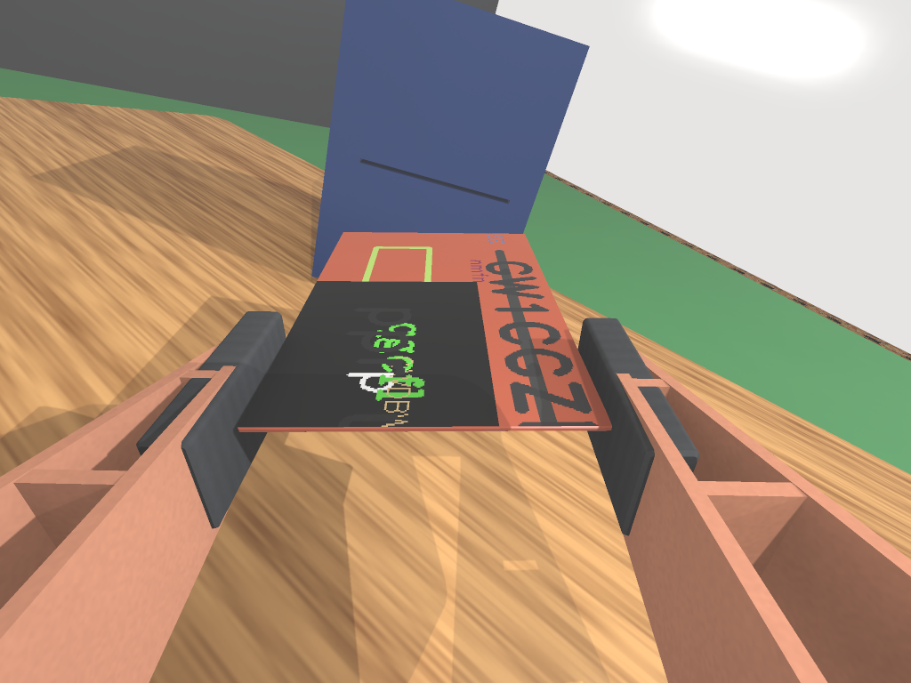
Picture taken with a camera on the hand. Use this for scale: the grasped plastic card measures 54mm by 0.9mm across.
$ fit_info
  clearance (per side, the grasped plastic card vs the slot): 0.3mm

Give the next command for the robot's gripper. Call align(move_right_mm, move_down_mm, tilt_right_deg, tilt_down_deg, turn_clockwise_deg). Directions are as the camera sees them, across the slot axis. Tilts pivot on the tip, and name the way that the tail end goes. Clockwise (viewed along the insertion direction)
align(-0.3, -7.3, -1, 0, 14)
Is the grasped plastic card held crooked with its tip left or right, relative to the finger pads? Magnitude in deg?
left, 2 degrees
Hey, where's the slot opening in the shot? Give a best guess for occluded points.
[436, 181]
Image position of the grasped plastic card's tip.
[434, 234]
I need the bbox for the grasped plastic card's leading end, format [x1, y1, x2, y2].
[348, 231, 520, 236]
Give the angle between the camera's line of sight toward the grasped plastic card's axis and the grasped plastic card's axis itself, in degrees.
19 degrees
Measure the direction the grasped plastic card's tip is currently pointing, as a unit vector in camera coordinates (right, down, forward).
[-0.03, -0.53, 0.85]
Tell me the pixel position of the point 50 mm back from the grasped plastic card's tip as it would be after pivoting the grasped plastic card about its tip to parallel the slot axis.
[427, 311]
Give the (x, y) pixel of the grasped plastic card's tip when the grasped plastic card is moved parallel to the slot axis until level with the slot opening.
[437, 202]
